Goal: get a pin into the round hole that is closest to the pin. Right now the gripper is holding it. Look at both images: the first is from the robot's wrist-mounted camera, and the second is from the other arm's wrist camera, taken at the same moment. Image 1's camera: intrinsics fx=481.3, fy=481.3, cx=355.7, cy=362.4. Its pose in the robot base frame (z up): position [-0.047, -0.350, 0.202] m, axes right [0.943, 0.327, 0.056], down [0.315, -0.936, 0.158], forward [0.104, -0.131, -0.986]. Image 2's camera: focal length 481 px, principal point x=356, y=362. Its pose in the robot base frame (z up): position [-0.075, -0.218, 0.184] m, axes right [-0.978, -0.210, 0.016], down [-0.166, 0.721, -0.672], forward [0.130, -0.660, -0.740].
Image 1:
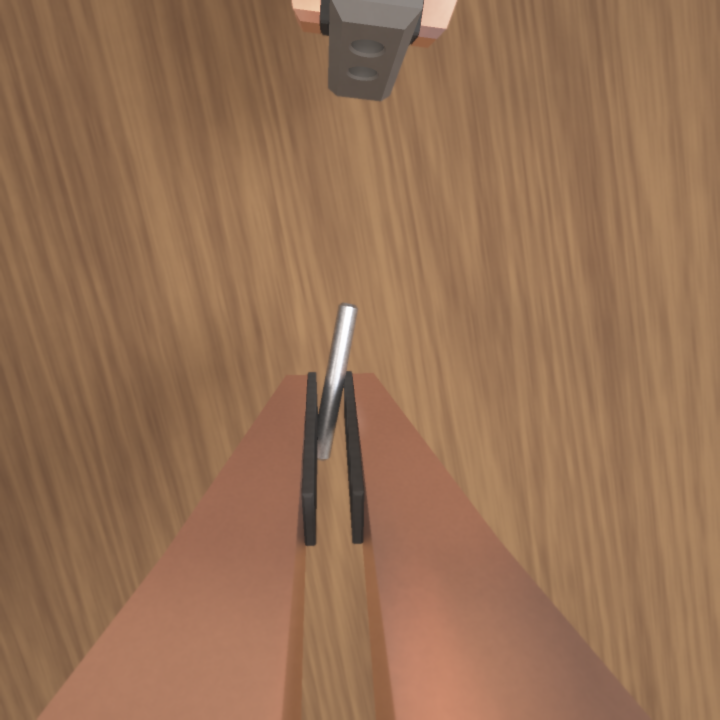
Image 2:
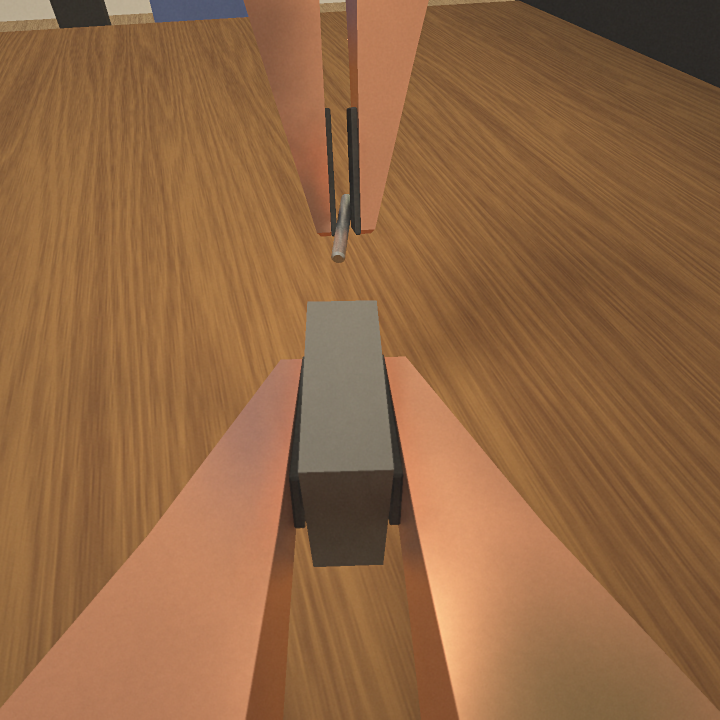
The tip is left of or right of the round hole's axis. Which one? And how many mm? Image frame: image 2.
left, 1.4 mm
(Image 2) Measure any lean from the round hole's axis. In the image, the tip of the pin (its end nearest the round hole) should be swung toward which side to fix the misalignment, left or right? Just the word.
right
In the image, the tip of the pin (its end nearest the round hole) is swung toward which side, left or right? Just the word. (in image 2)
left
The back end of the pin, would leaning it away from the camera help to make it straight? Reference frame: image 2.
Yes
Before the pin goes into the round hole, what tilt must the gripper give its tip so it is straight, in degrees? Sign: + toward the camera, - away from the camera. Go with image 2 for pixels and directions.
+3°
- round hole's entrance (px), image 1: x=362, y=73
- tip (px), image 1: x=348, y=303
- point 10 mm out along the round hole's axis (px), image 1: x=358, y=121
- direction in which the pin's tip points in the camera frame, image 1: [0.19, -0.97, -0.12]
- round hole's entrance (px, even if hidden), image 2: x=344, y=363
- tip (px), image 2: x=338, y=258
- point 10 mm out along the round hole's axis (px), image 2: x=344, y=338
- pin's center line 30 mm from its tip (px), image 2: x=345, y=211
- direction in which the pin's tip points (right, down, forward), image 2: [-0.07, 0.75, -0.65]
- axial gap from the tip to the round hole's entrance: 51.0 mm
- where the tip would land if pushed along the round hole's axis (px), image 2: x=339, y=365
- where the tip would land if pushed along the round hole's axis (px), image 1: x=368, y=76
